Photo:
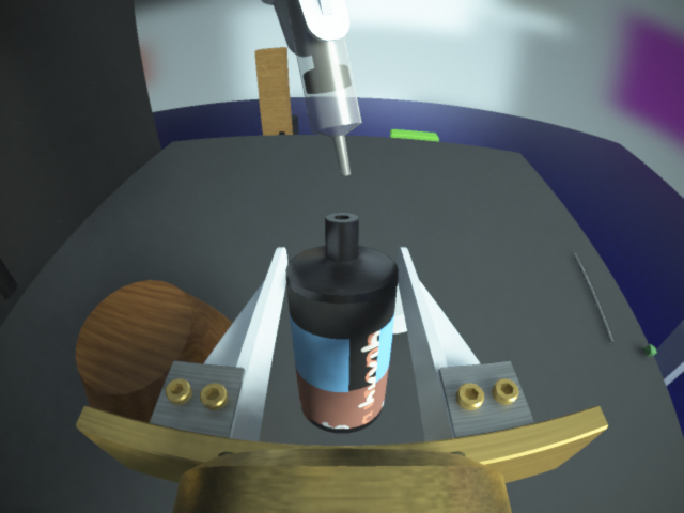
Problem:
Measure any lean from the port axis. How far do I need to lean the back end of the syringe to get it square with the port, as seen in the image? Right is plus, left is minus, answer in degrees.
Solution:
11°

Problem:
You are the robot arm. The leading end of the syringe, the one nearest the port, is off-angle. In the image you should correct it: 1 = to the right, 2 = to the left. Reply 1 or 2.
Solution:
2

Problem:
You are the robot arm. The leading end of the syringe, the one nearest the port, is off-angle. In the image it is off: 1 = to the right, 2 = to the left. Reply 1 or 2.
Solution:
1

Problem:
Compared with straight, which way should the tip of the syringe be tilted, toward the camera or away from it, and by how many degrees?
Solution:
Away from the camera, 3°

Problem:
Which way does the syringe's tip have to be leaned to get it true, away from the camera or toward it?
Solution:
Away

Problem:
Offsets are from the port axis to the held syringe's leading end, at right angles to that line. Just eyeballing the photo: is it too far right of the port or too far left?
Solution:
It's too far right.
